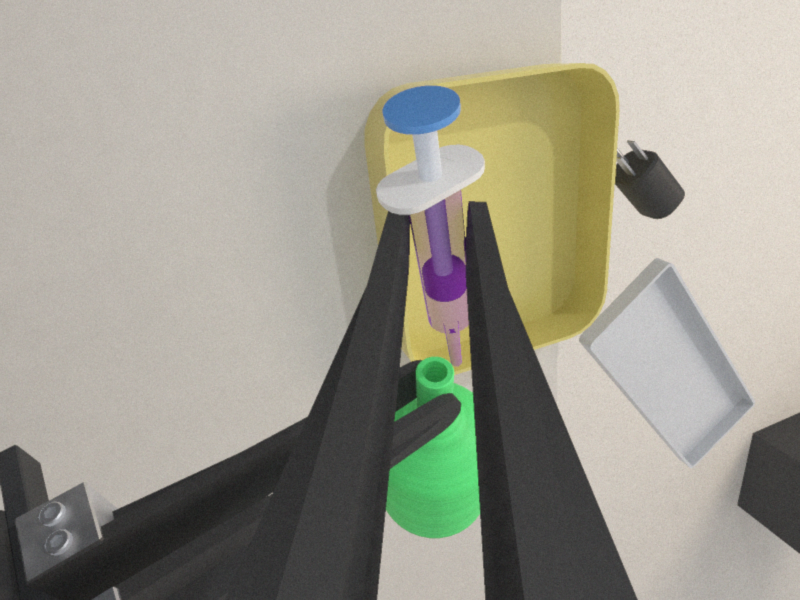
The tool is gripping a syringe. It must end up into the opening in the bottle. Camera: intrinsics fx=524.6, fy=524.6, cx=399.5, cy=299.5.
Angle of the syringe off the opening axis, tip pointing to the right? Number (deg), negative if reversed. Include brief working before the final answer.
Tip at [456, 362]
50 mm back along its center line: [438, 235]
If it were straight, that would be at [465, 235]
The difference has a component of 26.5 px to the left
At about 4.53 px/mm, that's 26.5 / 4.53 = 5.8 mm
Its rear end leans asin(5.8 / 50) = 7° that way, so its tip points to the right
Final answer: +7
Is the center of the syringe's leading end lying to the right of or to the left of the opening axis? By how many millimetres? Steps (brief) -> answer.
Tip at [456, 362], opening at [435, 371]
Gap along the axis ≈ 5.1 mm
Pushed straight in, it lands at [455, 371]
Its miss has a component of 20.5 px to the right
Scale that way ≈ 3.34 px/mm
Offset = 20.5 / 3.34 = 6.1 mm
Final answer: 6.1 mm right
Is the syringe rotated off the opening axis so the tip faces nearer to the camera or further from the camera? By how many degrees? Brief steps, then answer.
If it were straight, the syringe would be seen about 34° from end-on
It's seen about 34° from end-on
Its rear end leans 34 - 34 = 0°
Final answer: 0°
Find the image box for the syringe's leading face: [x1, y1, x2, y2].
[450, 357, 461, 366]
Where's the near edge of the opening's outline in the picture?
[434, 382]
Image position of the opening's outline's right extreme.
[447, 372]
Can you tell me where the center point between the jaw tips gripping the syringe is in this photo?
[437, 226]
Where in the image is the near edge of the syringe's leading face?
[456, 366]
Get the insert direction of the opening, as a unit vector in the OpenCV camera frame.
[0.04, 0.65, 0.76]
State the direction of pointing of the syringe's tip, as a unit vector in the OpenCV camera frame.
[0.16, 0.65, 0.74]
